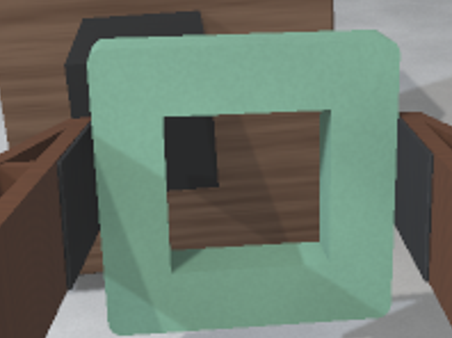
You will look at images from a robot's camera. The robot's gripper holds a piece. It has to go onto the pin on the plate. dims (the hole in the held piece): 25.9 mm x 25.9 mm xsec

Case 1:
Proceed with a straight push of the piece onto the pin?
Not yet. Swing the piece's rear end 3.2° away from the camera, pivoting on its leading end. Roll it 2.3° counterclockwise, as seen from its rear end. Shift the piece 16.0 mm left and 6.8 mm toward the camera. Then slide it straight on.
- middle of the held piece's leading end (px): (243, 174)
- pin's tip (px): (144, 128)
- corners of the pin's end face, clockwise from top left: (64, 65), (209, 54), (218, 187), (82, 198)
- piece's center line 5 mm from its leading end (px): (246, 184)
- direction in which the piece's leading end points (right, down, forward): [-0.12, -0.33, 0.94]
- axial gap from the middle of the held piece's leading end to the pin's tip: 9.0 mm
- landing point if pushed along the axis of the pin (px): (239, 156)
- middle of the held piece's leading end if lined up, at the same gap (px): (143, 145)
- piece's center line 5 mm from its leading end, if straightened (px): (246, 185)
